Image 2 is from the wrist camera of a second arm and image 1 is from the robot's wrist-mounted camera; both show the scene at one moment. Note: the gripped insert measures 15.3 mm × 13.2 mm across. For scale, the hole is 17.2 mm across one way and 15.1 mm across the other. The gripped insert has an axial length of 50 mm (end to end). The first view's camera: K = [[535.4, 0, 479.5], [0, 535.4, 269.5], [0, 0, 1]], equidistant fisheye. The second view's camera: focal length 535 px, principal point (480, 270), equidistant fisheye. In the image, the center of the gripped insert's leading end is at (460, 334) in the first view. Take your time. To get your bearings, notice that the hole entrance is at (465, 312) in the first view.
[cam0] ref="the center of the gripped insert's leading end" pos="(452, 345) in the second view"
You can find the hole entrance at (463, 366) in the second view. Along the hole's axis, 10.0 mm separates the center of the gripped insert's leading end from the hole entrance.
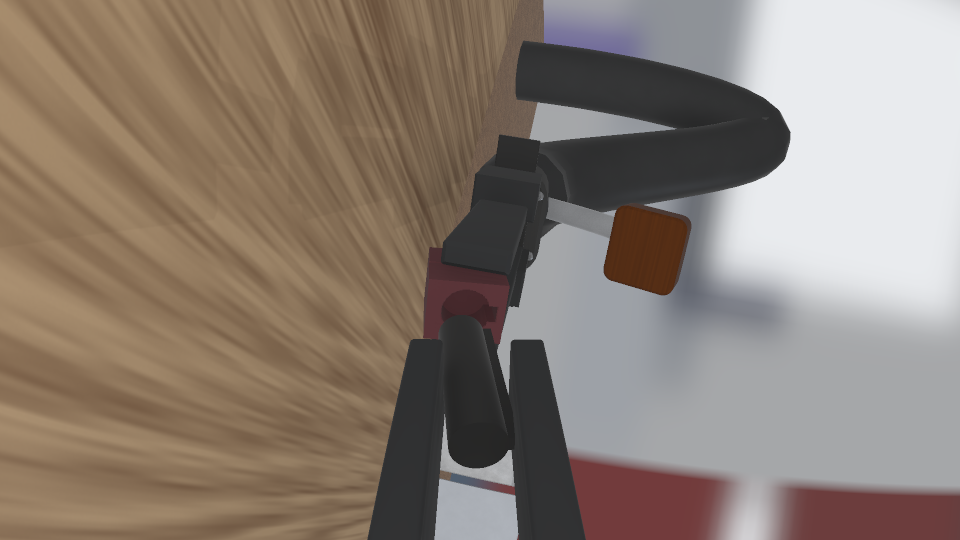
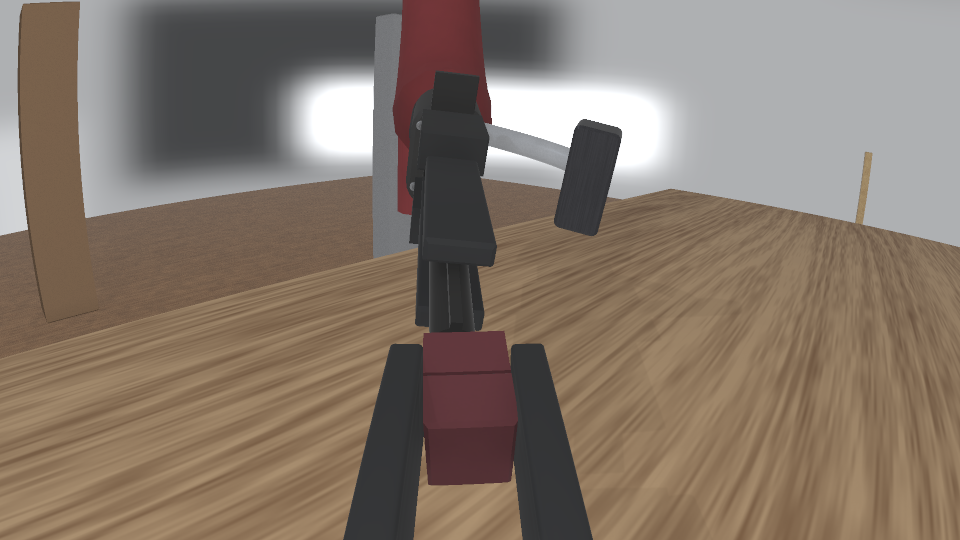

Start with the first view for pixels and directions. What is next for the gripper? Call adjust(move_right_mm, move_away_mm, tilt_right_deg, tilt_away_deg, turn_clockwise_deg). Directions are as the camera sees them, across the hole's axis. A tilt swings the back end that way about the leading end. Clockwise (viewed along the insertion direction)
adjust(2.2, -2.0, -1, 0, 7)
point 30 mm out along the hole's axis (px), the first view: (472, 364)
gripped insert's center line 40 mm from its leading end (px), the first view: (474, 419)
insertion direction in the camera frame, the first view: [-0.09, -0.37, 0.92]
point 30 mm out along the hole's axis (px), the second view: (458, 297)
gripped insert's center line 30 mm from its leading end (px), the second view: (449, 281)
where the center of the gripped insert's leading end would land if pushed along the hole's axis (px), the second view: (454, 371)
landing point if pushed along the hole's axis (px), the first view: (459, 319)
